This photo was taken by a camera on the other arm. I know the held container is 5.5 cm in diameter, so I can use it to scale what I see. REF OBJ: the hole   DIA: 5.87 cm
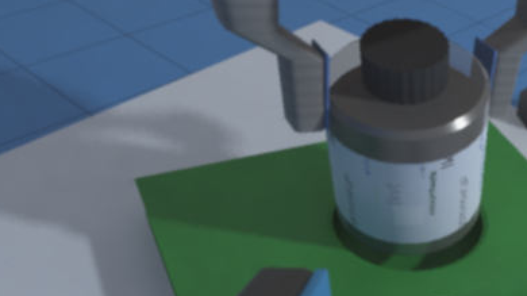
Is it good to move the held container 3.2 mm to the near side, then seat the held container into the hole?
No. Swing the held container's upper end 3° right and 8° to the far side, pivoting on its leading end. Then make that move, and push it straight in.
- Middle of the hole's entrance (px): (408, 217)
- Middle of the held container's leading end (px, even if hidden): (408, 204)
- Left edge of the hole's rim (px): (332, 213)
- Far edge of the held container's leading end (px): (410, 159)
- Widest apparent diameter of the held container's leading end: 131 px
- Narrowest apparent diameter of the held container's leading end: 95 px
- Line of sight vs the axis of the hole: 51°
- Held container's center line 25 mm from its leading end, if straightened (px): (411, 149)
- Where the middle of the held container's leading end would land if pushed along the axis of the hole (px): (408, 212)
